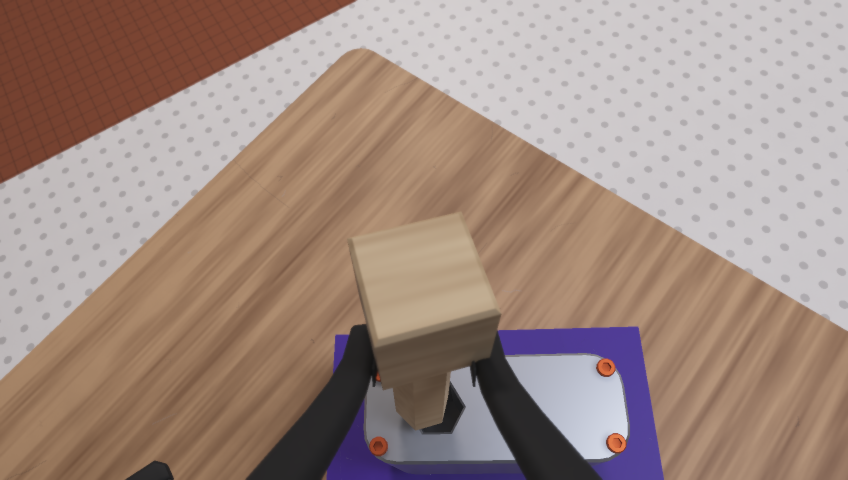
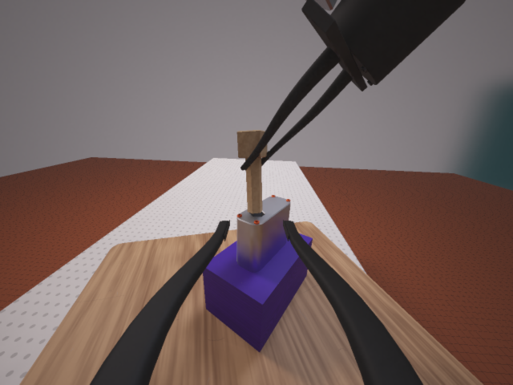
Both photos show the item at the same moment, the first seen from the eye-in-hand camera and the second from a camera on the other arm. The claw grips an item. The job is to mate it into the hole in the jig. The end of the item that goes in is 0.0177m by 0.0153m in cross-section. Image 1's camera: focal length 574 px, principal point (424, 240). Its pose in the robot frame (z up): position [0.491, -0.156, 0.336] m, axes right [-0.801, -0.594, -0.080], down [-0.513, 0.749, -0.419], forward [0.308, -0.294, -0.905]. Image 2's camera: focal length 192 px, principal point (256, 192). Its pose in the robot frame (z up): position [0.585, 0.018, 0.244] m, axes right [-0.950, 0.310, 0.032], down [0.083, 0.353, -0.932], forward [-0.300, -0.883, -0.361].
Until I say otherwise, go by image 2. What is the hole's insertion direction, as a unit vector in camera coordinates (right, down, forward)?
[-0.03, 0.93, 0.36]
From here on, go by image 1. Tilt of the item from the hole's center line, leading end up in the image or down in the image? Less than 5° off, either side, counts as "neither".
Down
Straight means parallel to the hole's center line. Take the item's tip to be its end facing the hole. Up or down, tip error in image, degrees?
Down 7°
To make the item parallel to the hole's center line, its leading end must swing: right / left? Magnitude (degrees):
Right, 5°
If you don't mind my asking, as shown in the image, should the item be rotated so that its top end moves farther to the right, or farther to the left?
Its top end should move 5° farther to the left.
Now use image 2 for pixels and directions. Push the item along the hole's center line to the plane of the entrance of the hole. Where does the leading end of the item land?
(254, 214)
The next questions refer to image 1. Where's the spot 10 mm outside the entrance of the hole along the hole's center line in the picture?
(434, 402)
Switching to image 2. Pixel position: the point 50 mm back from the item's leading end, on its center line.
(253, 167)
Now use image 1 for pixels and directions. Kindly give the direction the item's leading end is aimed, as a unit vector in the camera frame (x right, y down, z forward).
[0.00, 0.53, 0.85]
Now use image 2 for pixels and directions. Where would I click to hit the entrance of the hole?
(257, 213)
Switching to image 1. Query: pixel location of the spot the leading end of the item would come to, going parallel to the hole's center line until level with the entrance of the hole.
(423, 405)
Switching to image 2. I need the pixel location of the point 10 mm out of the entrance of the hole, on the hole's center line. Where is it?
(257, 205)
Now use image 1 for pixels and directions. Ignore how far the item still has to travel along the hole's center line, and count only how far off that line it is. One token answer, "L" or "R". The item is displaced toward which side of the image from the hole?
L
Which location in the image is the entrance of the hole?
(436, 407)
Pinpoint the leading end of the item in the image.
(422, 403)
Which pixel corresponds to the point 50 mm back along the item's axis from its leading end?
(421, 346)
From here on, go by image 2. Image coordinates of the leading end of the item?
(255, 211)
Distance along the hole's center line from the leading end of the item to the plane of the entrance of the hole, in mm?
4 mm
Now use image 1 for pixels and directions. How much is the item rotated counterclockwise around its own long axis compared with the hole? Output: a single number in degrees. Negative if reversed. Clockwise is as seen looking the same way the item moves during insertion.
+16
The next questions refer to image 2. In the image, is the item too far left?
Yes
